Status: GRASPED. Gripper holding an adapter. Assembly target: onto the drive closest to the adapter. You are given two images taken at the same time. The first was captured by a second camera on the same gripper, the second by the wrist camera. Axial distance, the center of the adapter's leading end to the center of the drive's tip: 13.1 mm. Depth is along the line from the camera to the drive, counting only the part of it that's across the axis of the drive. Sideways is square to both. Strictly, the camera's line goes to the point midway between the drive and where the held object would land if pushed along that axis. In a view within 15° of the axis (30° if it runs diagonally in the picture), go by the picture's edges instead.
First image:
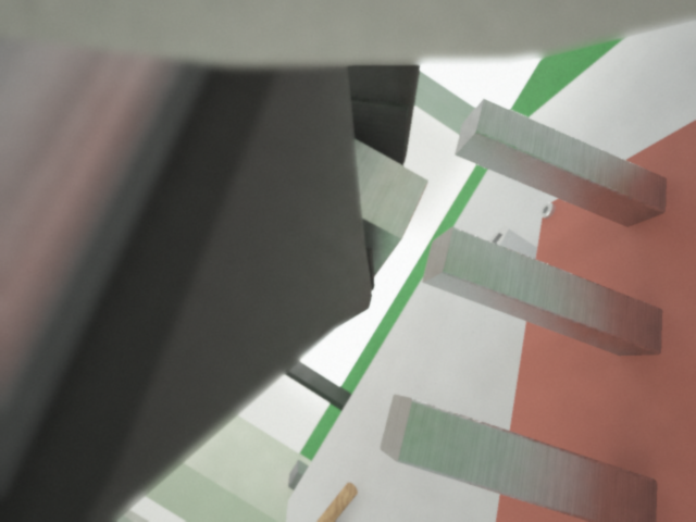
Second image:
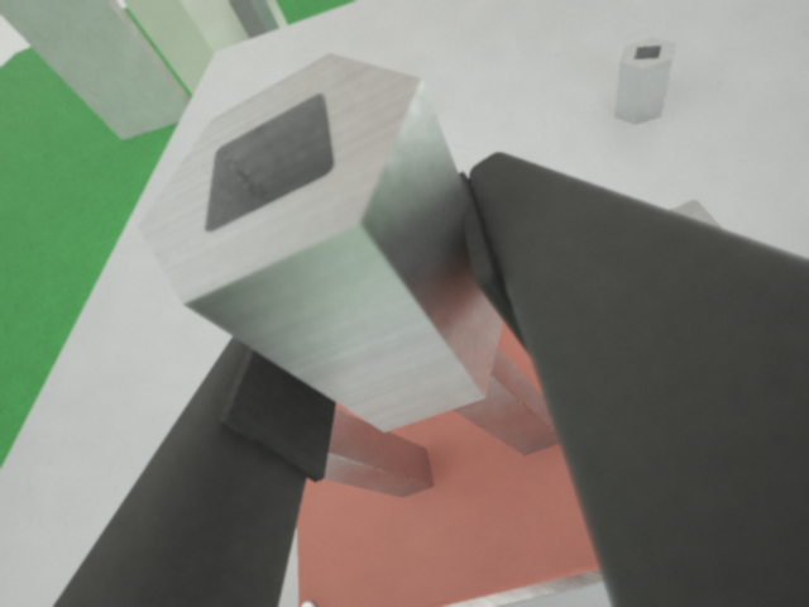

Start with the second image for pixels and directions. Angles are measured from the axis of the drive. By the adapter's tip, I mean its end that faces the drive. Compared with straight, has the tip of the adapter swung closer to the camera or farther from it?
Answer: farther
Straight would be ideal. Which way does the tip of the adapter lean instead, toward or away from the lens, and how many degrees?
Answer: Away from the lens, 5°
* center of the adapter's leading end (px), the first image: (395, 230)
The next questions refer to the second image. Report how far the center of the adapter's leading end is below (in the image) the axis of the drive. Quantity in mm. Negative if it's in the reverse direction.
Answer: 1.3
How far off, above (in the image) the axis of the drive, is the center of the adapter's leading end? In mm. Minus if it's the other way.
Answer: -1.3
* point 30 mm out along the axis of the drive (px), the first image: (327, 213)
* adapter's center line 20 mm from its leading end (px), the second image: (357, 266)
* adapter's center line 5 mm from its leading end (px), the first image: (377, 221)
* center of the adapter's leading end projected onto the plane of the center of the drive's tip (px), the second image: (450, 365)
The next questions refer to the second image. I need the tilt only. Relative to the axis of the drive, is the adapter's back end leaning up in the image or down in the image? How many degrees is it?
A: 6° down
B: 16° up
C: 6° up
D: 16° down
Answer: C
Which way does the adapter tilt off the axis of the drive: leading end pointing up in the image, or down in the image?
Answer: down
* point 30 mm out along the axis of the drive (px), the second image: (347, 268)
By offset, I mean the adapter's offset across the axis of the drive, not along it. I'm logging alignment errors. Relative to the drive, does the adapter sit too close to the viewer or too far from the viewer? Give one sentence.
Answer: It sits too close to the viewer.
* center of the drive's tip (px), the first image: (437, 255)
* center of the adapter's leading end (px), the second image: (415, 337)
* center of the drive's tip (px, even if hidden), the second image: (443, 350)
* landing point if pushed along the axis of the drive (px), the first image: (443, 249)
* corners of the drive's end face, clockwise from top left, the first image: (432, 241), (453, 225), (442, 272), (421, 283)
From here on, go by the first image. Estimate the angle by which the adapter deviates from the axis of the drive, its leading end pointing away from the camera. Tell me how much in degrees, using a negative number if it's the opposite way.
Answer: -3
